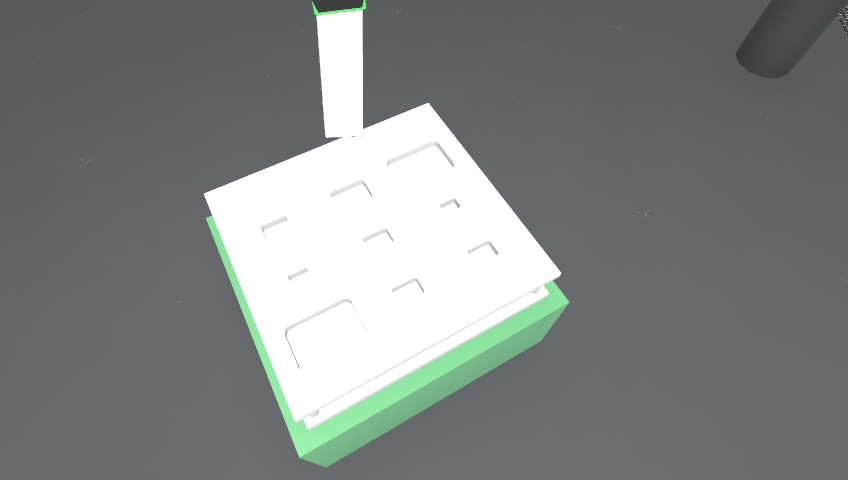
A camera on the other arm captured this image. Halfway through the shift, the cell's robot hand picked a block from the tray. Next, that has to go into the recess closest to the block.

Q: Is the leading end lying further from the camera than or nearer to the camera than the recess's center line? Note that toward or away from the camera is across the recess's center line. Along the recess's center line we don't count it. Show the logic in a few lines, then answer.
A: Leading end at (343, 131), recess at (351, 194)
Gap along the axis ≈ 42.4 mm
Pushed straight in, it lands at (355, 188)
Its miss has a component of 5.5 px further from the camera
Scale that way ≈ 1.55 px/mm
Offset = 5.5 / 1.55 = 3.5 mm
So: further
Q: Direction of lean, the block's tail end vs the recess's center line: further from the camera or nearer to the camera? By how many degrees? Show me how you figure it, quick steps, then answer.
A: If it were straight, the block would be seen about 43° from end-on
It's seen about 57° from end-on
Its tail end leans 57 - 43 = 14° further from the camera, so its leading end points nearer to the camera
So: 14° further
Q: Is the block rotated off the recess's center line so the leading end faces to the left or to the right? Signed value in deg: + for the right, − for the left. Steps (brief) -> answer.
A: Leading end at (343, 131)
50 mm back along its center line: (339, 14)
If it were straight, that would be at (322, 33)
The difference has a component of 20.6 px to the right
At about 2.79 px/mm, that's 20.6 / 2.79 = 7.4 mm
Its tail end leans asin(7.4 / 50) = 9° that way, so its leading end points to the left
So: -9
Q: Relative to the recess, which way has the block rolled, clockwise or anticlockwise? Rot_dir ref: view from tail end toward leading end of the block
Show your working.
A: Across its leading end, its midline runs from (326, 132) to (360, 131)
Matched to the recess, that would run from (327, 135) to (358, 128)
So it's rolled about 18° clockwise
So: clockwise
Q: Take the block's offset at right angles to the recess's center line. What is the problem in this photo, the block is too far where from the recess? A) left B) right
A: B
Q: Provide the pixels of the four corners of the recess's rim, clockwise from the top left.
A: (329, 192), (362, 178), (373, 196), (339, 211)
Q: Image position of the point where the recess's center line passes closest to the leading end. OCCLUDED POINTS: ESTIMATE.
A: (338, 138)
